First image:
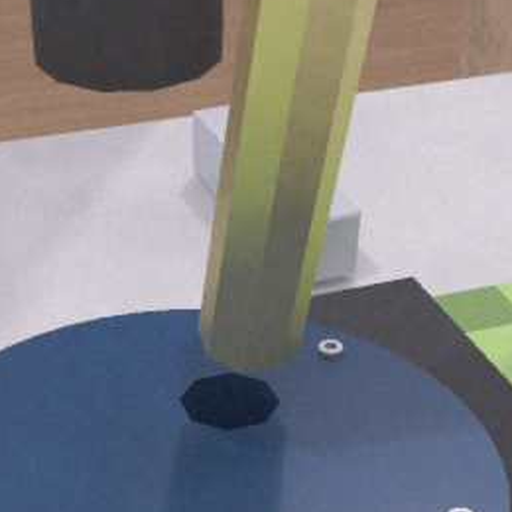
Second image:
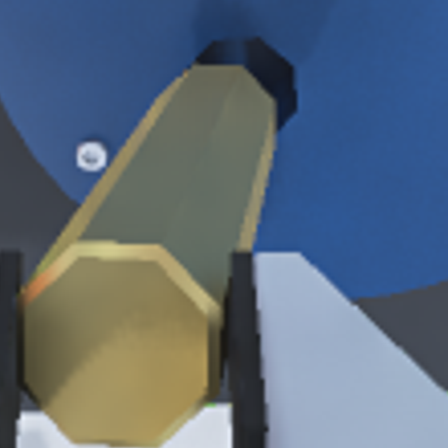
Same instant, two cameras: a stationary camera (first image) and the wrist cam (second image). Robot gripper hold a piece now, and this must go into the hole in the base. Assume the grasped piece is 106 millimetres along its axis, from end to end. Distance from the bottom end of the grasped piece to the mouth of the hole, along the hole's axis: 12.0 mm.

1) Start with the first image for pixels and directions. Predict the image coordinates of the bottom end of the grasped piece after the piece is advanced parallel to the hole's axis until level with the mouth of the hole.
[246, 397]

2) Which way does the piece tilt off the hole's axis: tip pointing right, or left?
left

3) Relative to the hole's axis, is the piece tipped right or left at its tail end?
right

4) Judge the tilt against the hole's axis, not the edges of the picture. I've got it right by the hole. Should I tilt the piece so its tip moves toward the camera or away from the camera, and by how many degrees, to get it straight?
Tip toward the camera, 10°

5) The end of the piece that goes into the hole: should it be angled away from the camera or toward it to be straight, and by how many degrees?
Toward the camera, 10°

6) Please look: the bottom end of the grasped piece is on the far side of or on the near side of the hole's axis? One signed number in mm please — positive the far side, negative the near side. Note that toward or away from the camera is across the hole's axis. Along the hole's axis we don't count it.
+1.2

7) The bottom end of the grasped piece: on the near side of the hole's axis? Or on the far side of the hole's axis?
far side

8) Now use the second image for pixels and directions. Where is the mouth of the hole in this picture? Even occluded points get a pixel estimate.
[239, 92]

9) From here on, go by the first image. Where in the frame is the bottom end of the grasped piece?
[248, 342]

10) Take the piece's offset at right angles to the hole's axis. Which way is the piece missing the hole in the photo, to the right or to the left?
It's missing it to the right.

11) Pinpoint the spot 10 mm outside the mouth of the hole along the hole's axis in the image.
[230, 354]

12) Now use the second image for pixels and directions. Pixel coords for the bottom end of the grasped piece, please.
[216, 121]

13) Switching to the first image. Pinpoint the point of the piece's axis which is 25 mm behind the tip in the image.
[268, 229]

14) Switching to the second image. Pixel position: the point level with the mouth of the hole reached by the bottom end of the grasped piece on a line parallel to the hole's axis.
[218, 93]

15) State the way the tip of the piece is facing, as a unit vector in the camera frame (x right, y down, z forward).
[0.11, -0.05, 0.99]

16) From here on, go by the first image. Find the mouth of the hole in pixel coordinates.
[229, 400]

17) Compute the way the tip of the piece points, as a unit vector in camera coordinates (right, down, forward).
[-0.07, 0.62, 0.78]

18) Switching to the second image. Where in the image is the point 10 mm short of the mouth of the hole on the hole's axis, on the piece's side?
[239, 115]

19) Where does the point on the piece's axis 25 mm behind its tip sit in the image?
[201, 155]

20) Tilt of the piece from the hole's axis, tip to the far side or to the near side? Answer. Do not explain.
far side

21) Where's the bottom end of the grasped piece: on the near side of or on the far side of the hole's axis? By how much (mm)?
0.3 mm to the far side
